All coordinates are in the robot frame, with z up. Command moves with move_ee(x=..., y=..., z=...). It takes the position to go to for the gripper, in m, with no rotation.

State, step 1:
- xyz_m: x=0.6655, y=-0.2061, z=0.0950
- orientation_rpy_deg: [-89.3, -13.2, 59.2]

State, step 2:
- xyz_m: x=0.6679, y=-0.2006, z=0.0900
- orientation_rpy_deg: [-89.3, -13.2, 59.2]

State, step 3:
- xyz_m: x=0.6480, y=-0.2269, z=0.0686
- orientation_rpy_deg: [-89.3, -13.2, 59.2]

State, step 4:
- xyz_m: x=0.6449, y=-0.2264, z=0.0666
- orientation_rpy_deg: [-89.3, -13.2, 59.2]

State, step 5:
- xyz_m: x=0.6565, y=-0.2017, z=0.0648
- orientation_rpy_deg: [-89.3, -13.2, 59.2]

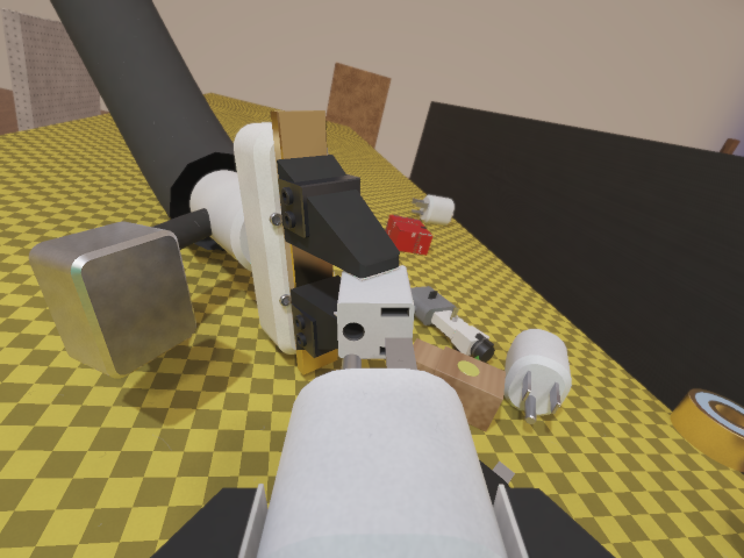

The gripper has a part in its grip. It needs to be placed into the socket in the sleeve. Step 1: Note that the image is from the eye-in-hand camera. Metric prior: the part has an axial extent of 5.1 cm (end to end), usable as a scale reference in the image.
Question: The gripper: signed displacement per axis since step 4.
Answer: x=0.0116, y=0.0247, z=-0.0018
